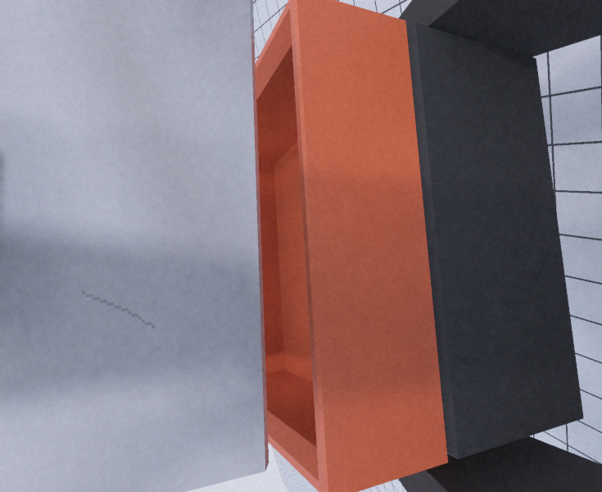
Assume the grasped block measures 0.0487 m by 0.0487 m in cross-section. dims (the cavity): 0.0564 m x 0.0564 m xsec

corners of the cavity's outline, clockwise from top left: (285, 30), (311, 458), (219, 381), (210, 159)

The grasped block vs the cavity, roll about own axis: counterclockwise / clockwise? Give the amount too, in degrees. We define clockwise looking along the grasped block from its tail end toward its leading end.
0°
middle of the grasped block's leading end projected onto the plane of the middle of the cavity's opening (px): (265, 244)
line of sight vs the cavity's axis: 75°

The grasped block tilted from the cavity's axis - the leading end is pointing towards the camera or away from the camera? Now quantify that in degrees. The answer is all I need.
1° away
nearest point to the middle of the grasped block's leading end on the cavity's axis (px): (198, 256)

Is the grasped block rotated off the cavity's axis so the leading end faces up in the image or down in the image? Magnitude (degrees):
1° down

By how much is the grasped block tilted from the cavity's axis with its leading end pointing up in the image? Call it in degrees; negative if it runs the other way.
-1
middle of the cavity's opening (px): (242, 255)
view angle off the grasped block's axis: 79°
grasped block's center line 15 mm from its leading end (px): (100, 243)

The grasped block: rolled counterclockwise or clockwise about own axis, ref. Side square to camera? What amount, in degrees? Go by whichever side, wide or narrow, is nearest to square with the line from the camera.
8° counterclockwise

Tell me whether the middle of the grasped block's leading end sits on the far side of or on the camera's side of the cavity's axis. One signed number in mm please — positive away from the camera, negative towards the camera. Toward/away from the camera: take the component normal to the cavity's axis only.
-14

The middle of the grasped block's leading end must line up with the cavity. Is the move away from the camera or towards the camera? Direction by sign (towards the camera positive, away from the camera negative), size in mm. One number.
-14
